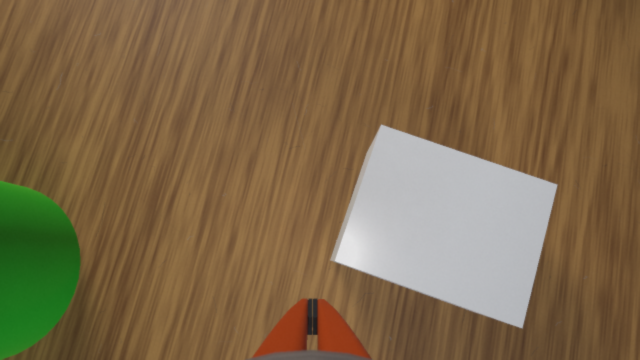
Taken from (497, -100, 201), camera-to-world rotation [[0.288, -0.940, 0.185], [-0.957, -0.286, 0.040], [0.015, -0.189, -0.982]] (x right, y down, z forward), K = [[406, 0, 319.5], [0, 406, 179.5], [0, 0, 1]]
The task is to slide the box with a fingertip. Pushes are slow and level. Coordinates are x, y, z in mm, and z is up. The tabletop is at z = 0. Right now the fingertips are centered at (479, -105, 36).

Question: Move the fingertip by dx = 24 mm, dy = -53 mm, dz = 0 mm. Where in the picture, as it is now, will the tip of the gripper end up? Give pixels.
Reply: (459, 285)

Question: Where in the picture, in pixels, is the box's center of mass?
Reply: (431, 226)

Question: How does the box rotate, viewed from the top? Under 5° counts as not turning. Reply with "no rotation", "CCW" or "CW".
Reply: CCW
